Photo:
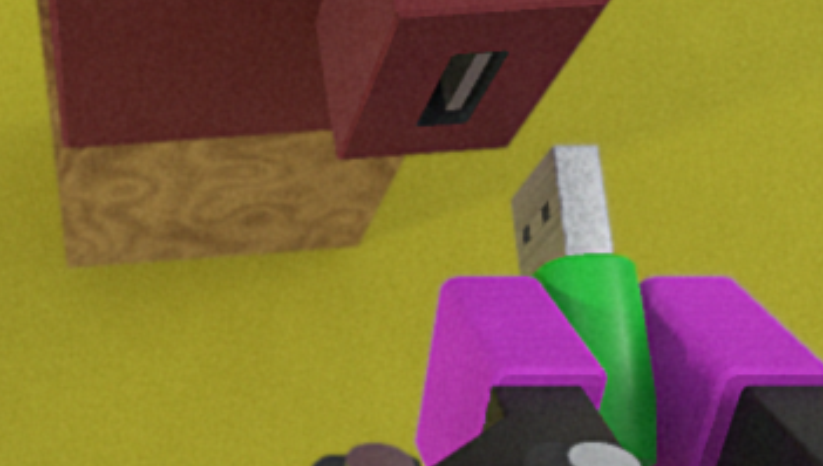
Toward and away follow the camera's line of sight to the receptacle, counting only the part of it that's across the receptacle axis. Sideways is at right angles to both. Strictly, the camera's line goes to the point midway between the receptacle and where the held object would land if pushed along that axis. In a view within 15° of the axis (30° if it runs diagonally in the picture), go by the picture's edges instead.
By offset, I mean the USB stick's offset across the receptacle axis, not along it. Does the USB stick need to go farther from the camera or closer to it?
Closer to the camera, by 15.8 mm.
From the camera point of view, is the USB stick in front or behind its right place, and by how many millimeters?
Behind, 15.8 mm
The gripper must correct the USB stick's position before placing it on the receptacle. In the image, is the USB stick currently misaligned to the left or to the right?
To the right
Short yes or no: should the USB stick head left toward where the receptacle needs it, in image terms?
Yes
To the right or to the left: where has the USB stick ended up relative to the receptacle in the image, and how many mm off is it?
To the right, 6.5 mm
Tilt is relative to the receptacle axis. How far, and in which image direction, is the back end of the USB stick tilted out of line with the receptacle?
4.2° to the left
